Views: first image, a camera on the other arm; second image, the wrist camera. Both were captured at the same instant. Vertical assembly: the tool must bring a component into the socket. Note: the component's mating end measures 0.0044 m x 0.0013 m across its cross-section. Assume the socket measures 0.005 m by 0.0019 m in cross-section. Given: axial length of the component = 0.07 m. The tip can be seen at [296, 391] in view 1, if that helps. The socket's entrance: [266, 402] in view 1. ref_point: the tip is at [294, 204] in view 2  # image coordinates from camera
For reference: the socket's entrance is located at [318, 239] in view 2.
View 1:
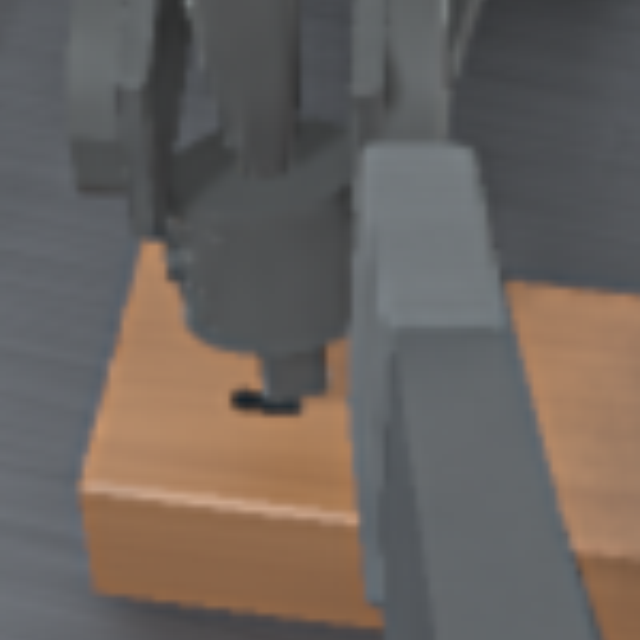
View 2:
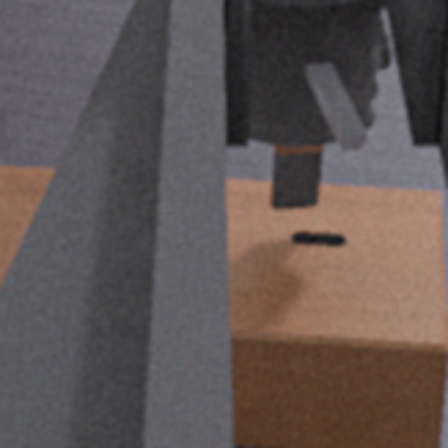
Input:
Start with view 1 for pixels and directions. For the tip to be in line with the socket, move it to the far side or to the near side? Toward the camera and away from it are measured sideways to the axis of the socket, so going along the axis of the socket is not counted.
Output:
Far side

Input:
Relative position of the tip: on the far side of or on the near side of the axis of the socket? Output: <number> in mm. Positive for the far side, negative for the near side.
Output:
-1.4
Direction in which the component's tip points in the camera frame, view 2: [-0.04, 0.88, 0.47]
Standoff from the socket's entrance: 2.9 mm
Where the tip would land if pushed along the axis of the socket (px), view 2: [293, 231]
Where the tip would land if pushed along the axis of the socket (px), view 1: [298, 417]

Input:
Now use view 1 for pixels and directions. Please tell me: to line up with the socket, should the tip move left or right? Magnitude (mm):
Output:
2.0 mm left

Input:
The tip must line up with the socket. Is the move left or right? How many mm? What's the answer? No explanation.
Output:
2.0 mm left

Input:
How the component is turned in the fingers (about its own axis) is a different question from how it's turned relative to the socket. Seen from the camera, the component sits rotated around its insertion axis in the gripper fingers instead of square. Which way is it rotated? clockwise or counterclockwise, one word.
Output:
counterclockwise
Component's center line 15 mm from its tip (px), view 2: [306, 60]
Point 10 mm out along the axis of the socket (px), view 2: [322, 145]

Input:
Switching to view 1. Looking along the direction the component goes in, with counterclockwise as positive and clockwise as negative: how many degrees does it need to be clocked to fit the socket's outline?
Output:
-17°
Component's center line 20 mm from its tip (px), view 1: [269, 192]
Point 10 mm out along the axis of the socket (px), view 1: [259, 309]
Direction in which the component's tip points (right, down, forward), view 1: [0.09, 0.65, 0.76]

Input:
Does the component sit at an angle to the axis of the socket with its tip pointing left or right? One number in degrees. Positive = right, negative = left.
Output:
+2

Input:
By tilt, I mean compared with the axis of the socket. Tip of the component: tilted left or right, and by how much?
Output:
Right by 2°
